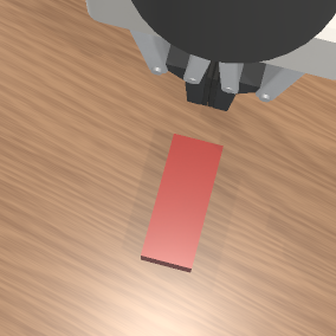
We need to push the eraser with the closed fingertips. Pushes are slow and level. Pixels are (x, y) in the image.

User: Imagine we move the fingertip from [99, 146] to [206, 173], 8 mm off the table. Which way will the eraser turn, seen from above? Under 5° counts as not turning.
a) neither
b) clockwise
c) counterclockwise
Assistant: b
